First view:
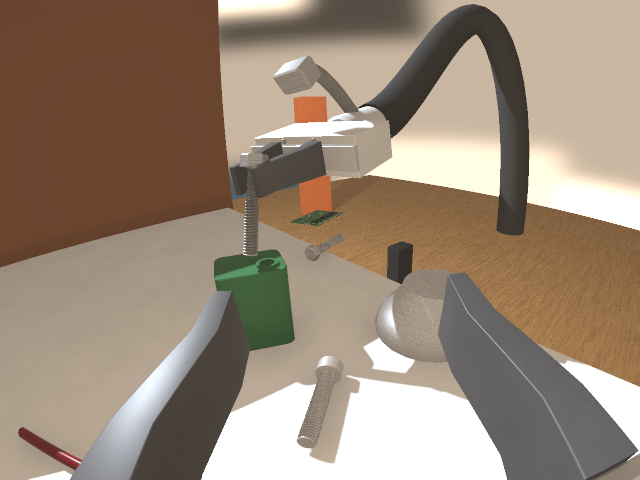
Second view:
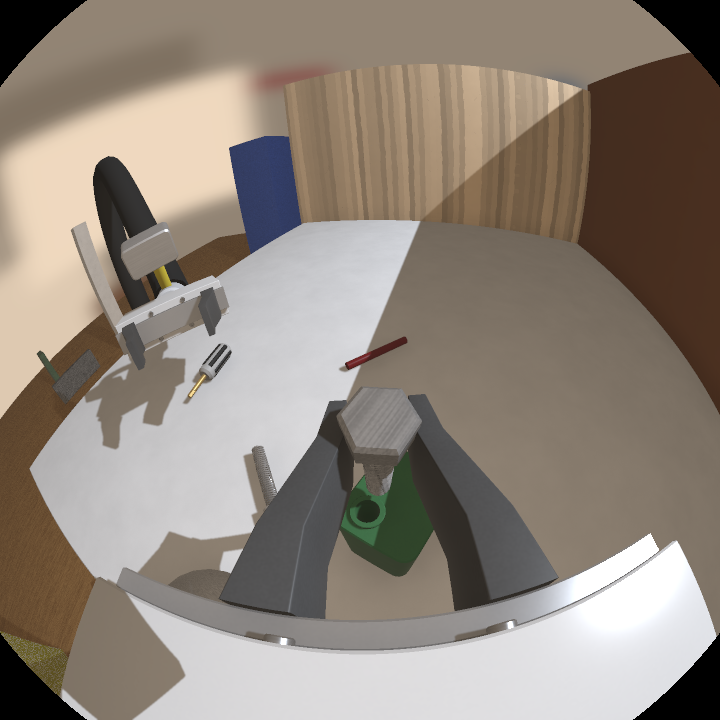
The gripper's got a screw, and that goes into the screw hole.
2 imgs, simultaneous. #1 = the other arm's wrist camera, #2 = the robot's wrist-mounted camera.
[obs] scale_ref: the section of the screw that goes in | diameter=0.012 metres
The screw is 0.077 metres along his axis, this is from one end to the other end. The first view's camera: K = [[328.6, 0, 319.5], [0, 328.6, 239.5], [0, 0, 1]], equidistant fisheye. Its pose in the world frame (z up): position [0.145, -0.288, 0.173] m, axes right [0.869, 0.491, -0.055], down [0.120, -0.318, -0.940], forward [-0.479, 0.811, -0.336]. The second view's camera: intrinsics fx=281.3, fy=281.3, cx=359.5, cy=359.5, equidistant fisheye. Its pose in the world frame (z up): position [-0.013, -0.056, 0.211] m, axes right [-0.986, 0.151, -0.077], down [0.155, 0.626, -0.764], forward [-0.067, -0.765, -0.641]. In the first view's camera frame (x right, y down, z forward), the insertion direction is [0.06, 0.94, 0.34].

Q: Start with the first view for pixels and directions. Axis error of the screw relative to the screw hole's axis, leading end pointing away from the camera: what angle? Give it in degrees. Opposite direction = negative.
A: -9

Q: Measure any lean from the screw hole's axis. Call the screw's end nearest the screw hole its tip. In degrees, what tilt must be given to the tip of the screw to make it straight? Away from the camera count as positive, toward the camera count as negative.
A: +9°
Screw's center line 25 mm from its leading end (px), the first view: (251, 222)
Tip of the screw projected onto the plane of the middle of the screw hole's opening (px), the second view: (378, 491)
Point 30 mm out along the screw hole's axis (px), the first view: (262, 226)
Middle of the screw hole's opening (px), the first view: (267, 262)
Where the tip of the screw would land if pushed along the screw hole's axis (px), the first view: (252, 265)
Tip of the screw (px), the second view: (378, 484)
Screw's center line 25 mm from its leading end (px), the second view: (378, 471)
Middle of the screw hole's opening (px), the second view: (367, 511)

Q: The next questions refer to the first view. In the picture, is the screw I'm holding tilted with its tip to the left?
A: Yes

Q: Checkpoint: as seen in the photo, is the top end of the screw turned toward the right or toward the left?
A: right
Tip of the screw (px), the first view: (250, 254)
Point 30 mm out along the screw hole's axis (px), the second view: (363, 487)

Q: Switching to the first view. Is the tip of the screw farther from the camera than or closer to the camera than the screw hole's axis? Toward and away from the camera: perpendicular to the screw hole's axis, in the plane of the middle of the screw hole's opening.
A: Closer

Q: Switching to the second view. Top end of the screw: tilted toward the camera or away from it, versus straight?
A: Toward

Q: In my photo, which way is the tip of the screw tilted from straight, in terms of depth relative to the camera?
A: Away from the camera
